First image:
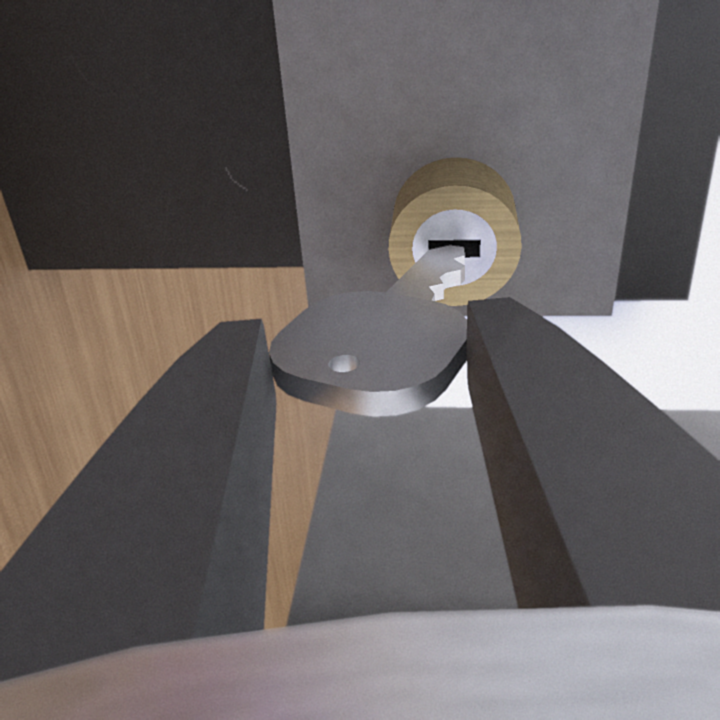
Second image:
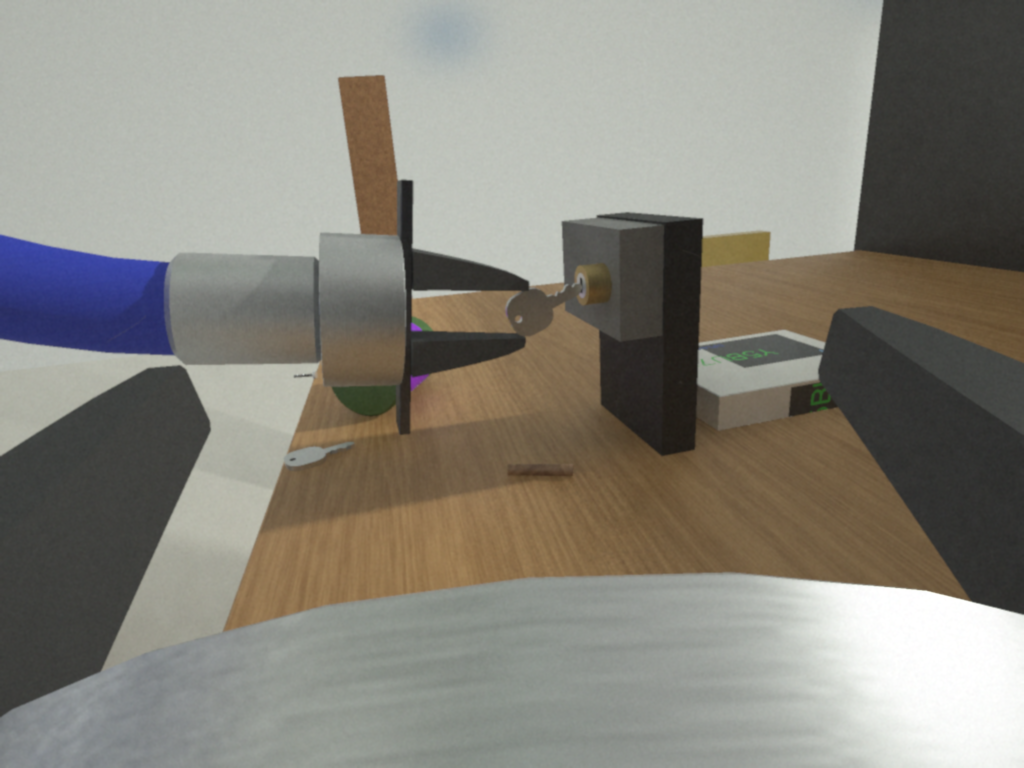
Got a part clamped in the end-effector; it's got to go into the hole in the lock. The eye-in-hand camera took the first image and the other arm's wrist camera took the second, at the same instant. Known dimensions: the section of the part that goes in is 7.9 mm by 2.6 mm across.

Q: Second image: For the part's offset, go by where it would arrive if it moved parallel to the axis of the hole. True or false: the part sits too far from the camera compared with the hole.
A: False
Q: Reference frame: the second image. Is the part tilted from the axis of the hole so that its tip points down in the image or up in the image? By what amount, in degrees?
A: 21° up
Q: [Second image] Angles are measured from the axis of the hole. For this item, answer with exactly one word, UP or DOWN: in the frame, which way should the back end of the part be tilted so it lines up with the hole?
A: UP
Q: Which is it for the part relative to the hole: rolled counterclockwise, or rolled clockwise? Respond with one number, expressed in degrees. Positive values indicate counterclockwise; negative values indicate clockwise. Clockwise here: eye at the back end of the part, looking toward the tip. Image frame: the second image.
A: +1
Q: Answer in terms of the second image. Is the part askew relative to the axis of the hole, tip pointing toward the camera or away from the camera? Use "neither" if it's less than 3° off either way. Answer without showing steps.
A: Toward
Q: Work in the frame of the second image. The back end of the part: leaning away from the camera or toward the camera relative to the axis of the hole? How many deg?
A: 6° away
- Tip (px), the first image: (456, 253)
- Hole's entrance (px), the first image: (454, 248)
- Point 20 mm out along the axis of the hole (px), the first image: (455, 309)
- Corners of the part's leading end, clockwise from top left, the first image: (450, 245), (463, 247), (463, 261), (450, 259)
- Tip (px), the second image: (580, 285)
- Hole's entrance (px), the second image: (581, 285)
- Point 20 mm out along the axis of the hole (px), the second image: (547, 289)
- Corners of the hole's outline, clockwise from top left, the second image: (580, 277), (582, 278), (582, 293), (580, 292)
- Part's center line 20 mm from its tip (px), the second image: (549, 301)
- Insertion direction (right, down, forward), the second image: [0.97, -0.15, 0.21]
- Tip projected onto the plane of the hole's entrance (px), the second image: (581, 285)
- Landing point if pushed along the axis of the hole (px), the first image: (456, 251)
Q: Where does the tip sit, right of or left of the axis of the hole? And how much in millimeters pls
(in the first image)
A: 0.4 mm right
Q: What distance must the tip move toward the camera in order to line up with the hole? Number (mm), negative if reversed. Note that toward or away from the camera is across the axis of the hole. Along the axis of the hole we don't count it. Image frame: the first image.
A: +0.6
